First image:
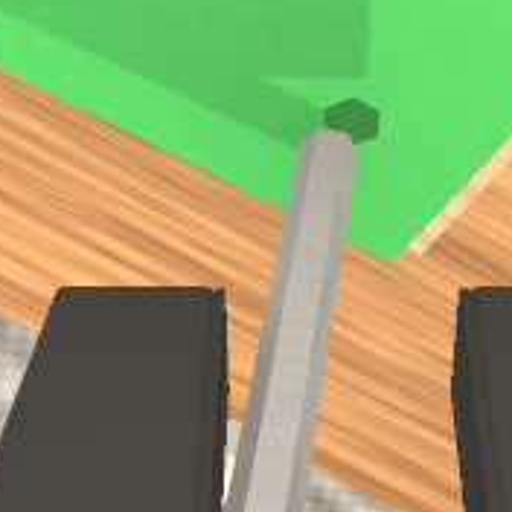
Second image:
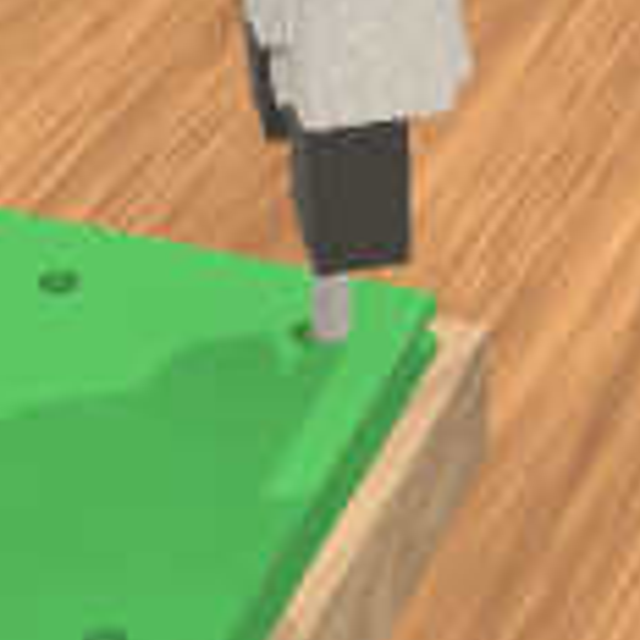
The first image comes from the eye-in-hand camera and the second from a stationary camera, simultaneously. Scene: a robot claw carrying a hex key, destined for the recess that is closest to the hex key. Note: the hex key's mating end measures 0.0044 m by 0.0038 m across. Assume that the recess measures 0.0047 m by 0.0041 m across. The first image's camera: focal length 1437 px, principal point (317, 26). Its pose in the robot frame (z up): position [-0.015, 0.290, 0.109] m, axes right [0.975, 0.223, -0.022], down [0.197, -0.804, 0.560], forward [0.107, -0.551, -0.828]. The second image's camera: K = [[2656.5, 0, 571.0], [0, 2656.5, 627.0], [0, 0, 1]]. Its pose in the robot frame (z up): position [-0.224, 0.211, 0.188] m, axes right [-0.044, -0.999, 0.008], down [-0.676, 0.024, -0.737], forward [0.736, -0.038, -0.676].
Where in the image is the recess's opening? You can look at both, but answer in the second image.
(310, 332)
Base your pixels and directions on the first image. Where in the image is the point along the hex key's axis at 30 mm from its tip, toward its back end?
(269, 481)
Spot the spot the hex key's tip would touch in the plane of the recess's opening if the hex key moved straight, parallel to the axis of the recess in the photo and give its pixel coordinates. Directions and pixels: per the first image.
(329, 140)
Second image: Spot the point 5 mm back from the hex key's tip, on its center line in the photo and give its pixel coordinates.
(329, 295)
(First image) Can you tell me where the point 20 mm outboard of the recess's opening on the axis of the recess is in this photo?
(350, 317)
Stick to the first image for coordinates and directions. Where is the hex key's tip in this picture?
(329, 146)
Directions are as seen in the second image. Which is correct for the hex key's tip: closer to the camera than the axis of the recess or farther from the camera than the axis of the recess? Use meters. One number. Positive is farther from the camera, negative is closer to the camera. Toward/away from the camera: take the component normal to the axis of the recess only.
-0.0013
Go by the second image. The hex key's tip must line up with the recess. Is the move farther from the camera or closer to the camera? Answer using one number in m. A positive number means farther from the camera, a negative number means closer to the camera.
0.0013
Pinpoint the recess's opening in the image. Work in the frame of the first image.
(351, 122)
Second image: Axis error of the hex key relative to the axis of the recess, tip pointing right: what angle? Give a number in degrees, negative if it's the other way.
-2
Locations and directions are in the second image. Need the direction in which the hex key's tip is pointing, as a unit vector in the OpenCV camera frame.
[-0.06, 0.67, 0.74]
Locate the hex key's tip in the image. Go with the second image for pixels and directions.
(330, 332)
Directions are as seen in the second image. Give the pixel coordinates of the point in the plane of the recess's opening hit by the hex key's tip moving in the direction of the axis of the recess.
(330, 338)
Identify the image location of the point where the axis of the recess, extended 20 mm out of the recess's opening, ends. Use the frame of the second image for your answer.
(299, 167)
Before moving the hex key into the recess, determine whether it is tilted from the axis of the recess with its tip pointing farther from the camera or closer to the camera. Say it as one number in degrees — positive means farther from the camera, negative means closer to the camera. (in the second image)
5
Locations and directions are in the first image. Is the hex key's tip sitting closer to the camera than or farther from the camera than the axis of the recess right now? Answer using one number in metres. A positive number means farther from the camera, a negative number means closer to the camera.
0.0017
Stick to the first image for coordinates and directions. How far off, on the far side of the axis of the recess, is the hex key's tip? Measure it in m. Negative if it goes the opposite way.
0.0017
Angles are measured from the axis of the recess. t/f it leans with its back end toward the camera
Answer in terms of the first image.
false
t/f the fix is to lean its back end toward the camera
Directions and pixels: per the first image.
true
